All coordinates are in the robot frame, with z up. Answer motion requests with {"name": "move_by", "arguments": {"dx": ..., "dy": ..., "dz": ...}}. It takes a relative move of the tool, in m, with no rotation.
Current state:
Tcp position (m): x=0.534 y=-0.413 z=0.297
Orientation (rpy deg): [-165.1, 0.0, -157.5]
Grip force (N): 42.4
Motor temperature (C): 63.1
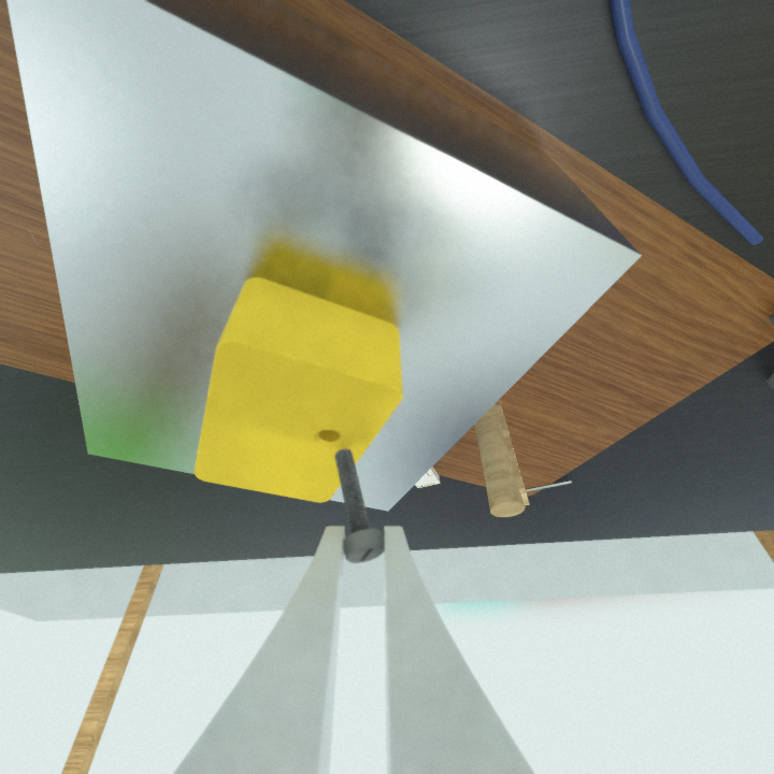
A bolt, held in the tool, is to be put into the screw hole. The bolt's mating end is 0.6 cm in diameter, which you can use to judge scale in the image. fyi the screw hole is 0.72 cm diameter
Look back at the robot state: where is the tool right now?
x=0.534 y=-0.413 z=0.297
